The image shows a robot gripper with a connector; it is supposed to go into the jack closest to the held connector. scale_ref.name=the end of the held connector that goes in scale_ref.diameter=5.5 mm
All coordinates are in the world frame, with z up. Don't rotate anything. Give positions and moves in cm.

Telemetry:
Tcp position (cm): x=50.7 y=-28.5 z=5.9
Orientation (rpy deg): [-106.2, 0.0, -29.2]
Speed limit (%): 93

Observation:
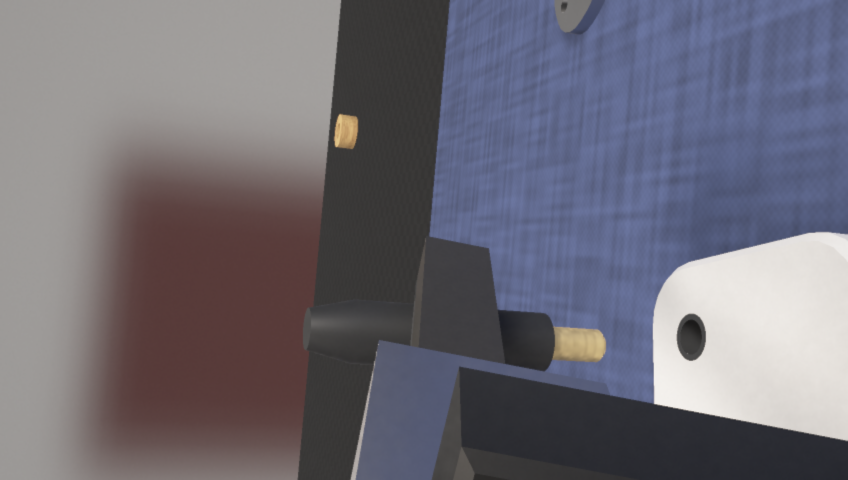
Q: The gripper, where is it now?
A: x=50.7 y=-28.5 z=5.9
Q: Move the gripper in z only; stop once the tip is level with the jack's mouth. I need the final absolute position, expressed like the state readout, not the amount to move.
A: x=50.7 y=-28.5 z=4.2
